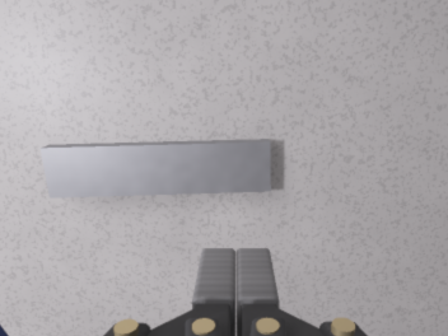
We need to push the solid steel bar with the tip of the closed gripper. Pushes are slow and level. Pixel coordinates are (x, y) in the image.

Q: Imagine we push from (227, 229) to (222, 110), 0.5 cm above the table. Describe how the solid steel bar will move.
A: It slides, and turns counterclockwise by about 40° (seen from above).
